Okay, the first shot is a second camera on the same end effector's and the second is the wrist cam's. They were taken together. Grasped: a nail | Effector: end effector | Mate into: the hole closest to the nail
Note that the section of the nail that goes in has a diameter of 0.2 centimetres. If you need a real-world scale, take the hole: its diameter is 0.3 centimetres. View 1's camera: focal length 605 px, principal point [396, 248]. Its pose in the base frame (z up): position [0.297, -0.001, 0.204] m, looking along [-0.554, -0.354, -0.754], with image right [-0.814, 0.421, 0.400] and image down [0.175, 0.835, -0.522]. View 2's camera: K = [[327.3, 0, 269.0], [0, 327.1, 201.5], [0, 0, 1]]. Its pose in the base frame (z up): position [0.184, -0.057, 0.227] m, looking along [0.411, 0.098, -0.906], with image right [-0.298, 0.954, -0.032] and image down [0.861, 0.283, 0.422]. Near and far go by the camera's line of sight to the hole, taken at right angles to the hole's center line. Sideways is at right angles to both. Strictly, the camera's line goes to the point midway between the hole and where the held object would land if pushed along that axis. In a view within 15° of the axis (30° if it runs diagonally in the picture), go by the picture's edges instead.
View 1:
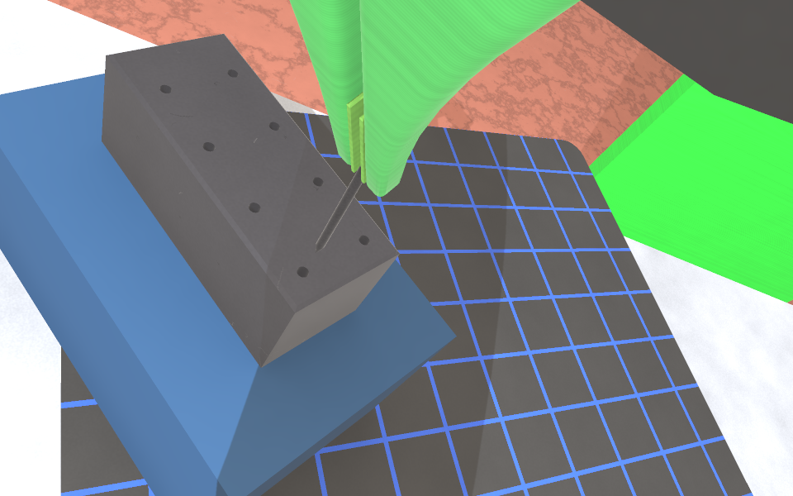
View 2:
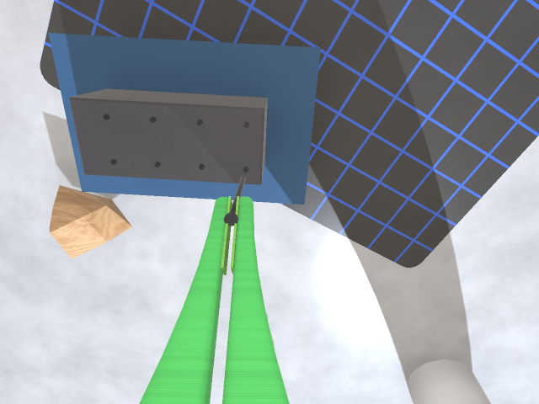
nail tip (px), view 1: [316, 252]
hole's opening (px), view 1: [302, 272]
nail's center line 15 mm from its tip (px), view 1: [337, 214]
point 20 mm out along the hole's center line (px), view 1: [329, 225]
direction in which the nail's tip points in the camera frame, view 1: [-0.40, 0.52, 0.75]
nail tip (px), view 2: [244, 175]
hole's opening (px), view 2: [245, 169]
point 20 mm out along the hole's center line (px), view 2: [240, 185]
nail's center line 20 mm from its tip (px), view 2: [238, 194]
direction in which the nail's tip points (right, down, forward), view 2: [0.03, -0.42, 0.91]
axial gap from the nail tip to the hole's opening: 9 mm
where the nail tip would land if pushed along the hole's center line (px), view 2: [246, 168]
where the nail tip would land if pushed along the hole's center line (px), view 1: [304, 271]
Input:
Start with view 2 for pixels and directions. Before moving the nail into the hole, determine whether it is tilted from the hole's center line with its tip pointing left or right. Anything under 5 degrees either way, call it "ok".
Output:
ok
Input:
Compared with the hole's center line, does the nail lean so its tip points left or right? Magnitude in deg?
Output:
0 degrees
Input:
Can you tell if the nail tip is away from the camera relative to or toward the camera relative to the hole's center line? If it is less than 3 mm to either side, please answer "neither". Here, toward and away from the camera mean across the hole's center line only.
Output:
neither
